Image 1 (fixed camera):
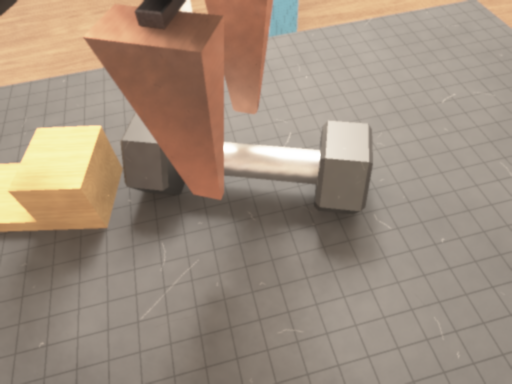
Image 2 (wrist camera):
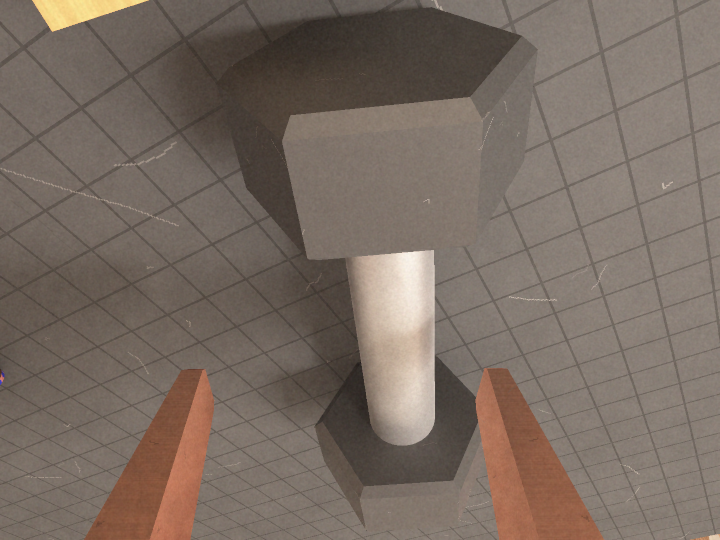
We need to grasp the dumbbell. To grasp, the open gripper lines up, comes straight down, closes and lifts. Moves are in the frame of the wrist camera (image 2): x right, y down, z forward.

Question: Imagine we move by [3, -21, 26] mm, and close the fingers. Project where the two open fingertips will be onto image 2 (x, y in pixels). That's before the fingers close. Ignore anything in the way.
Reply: [243, 298] and [469, 298]

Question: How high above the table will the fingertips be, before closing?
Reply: 22 mm

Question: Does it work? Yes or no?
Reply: Yes

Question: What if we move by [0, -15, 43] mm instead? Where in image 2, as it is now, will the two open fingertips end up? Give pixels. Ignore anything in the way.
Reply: [246, 311] and [450, 311]

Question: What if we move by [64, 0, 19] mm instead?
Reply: [447, 370] and [681, 369]

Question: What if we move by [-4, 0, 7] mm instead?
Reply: [201, 379] and [458, 378]

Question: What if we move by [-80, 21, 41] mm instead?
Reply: [5, 420] and [215, 419]

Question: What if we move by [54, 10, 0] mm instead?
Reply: [420, 425] and [688, 423]

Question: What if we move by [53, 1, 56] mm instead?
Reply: [398, 354] and [587, 353]

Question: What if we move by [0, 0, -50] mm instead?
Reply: [121, 452] and [548, 449]
